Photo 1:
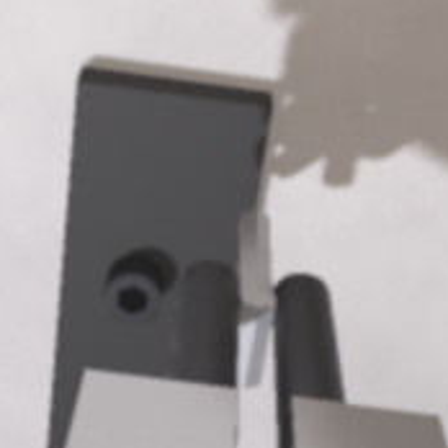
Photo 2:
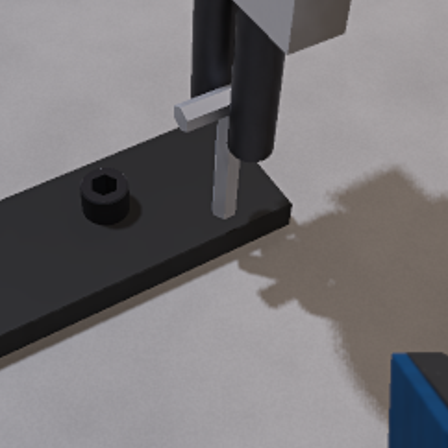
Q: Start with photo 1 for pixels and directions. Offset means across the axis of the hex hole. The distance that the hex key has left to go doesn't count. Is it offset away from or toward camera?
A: Toward

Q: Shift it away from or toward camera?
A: Away

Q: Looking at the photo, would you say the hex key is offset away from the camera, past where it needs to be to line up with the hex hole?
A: No

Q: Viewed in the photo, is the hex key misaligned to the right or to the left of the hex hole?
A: Right

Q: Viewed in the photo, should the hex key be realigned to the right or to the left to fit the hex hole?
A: Left

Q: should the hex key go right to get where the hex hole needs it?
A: no
